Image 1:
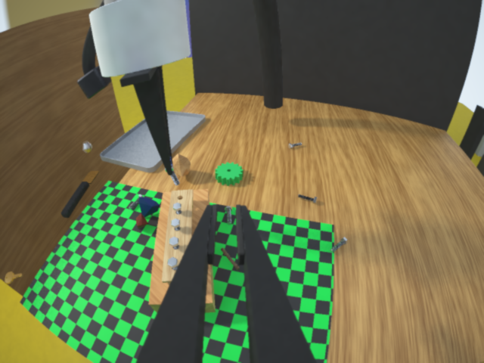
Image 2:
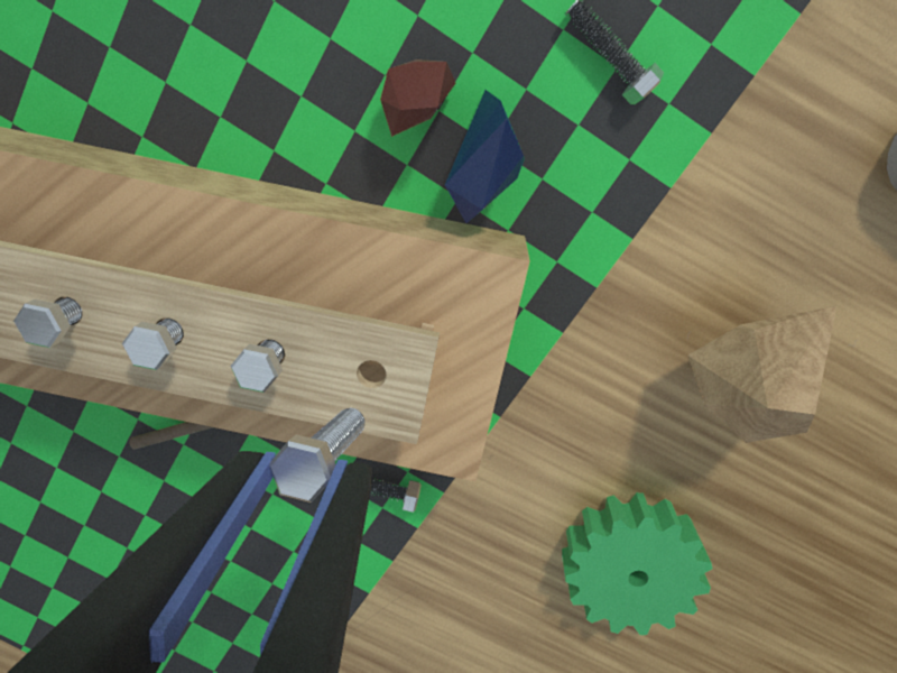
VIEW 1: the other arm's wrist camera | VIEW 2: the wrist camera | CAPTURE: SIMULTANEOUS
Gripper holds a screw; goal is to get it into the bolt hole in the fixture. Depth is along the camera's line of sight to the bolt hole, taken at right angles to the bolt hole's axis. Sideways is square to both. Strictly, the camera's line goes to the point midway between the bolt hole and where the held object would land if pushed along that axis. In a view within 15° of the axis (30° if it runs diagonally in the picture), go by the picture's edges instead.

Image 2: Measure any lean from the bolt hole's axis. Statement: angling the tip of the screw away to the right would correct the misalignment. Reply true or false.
false
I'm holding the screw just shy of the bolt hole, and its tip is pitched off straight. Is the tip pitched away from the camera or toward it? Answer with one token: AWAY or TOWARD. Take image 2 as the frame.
AWAY
